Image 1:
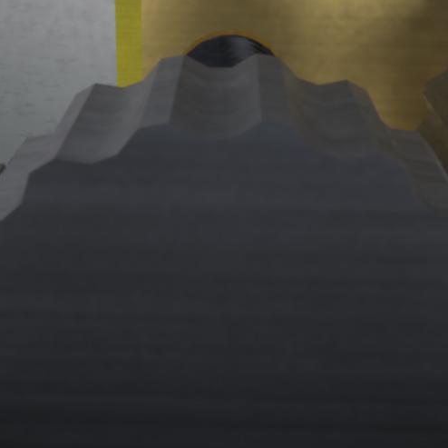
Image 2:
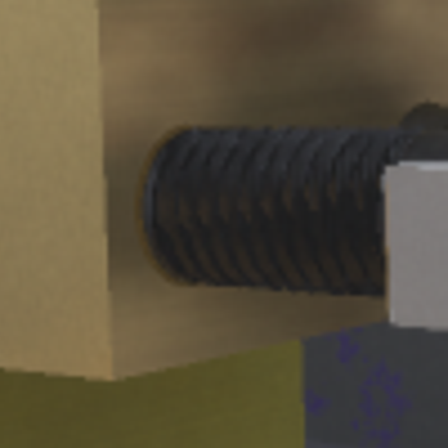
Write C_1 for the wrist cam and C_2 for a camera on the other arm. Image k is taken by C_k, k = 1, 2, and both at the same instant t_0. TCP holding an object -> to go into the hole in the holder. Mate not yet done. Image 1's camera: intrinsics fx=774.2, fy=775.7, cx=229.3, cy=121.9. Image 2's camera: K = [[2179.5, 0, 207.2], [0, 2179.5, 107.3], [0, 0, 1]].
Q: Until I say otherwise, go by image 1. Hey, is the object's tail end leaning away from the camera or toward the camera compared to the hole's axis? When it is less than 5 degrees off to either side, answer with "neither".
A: neither
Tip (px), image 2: (190, 205)
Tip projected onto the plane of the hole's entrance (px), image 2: (189, 205)
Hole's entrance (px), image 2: (189, 205)
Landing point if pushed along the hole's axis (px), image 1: (230, 87)
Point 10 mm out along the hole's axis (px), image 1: (229, 107)
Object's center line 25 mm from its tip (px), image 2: (351, 211)
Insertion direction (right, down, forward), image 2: [-0.76, 0.00, 0.66]
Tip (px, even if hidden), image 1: (230, 87)
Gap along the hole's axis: 0.2 mm
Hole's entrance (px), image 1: (230, 87)
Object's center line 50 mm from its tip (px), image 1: (226, 230)
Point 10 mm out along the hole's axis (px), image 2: (251, 207)
